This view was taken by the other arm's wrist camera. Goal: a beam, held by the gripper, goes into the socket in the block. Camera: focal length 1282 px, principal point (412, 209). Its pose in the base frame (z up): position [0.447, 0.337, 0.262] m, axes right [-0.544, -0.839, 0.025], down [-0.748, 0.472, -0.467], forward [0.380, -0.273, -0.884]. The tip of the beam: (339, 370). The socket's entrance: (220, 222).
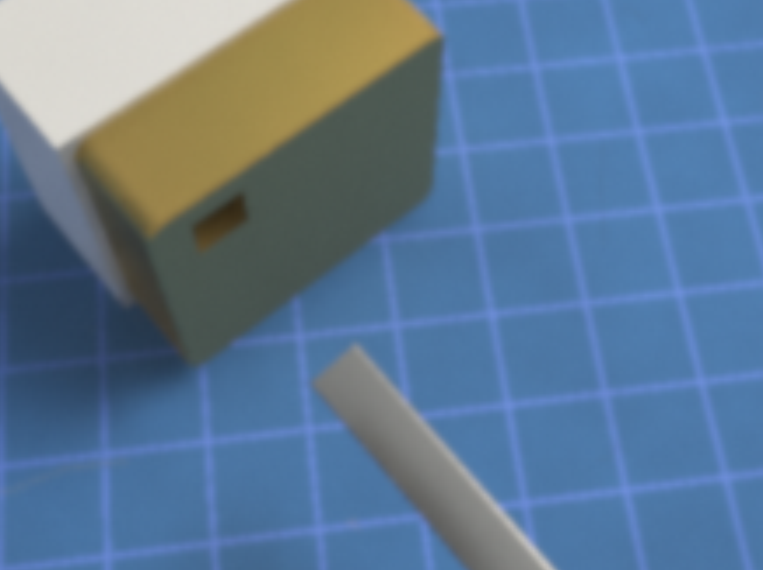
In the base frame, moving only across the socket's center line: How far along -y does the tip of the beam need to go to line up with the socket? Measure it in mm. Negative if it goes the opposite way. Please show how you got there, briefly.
Move right ≈ 1.4 mm, along [0.13, -0.97, 0.22]
Move farther from the camera ≈ 7.3 mm, along [0.03, -0.21, -0.98]
y: 1.4 × -0.97 + 7.3 × -0.21 = -2.9 mm
Answer: 2.9
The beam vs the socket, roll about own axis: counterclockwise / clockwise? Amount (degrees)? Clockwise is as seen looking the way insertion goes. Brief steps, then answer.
Across its tip, its midline runs from (316, 390) to (362, 350)
Matched to the socket, that would run from (315, 388) to (362, 352)
So it's rolled about 12° counterclockwise
Answer: Counterclockwise, 12°
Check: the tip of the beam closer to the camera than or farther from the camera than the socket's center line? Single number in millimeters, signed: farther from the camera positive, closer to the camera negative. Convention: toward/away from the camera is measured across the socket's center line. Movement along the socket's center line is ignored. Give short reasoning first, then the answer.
Tip at (339, 370), socket at (220, 222)
Gap along the axis ≈ 37.9 mm
Pushed straight in, it lands at (203, 214)
Its miss has a component of 18.0 px closer to the camera
Scale that way ≈ 2.44 px/mm
Offset = 18.0 / 2.44 = 7.4 mm
Answer: -7.4
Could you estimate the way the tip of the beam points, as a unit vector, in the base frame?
[0.99, 0.12, -0.02]
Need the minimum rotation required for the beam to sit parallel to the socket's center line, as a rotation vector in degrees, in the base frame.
[0, -1, 1]
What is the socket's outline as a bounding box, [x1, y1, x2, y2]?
[191, 190, 248, 254]
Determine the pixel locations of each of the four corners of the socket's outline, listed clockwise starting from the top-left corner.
(191, 226), (242, 190), (248, 219), (199, 254)
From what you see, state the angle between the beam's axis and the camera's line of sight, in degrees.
72°
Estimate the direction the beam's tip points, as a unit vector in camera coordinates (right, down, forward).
[-0.64, -0.68, 0.36]
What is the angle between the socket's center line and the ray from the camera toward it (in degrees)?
65°
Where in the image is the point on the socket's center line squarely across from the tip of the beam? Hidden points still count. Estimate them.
(353, 374)
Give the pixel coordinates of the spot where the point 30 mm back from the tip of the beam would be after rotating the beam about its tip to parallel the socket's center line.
(459, 508)
